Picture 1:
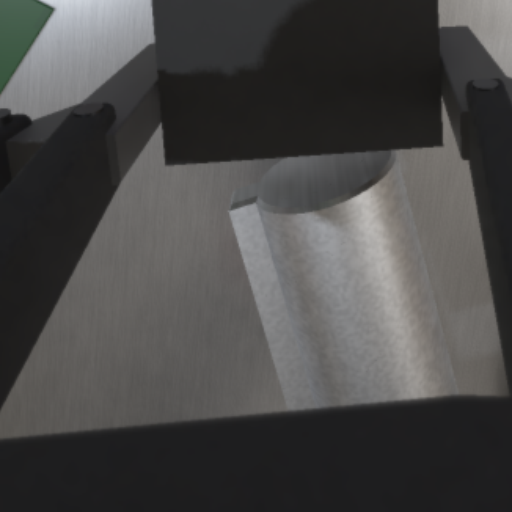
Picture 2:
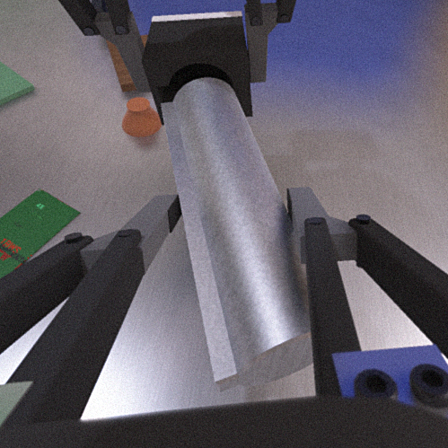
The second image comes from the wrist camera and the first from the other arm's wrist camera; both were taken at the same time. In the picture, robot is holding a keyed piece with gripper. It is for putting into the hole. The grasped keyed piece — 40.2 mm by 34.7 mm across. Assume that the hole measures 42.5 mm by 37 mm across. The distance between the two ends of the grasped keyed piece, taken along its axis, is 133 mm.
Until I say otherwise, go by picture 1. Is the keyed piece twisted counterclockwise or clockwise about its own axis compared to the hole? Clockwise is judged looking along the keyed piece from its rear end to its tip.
Clockwise
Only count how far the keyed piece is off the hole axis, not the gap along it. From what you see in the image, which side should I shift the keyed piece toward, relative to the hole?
The left
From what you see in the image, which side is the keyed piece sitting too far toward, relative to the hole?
The right
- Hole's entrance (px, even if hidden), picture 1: (314, 115)
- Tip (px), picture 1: (325, 167)
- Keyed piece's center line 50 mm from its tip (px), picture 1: (376, 352)
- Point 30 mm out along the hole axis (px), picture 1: (321, 235)
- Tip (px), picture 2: (205, 103)
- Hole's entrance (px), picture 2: (202, 91)
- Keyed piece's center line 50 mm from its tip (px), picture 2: (226, 167)
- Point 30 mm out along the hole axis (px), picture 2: (201, 125)
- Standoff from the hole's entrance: 12.8 mm
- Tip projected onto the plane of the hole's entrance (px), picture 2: (205, 90)
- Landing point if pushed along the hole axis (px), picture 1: (322, 115)
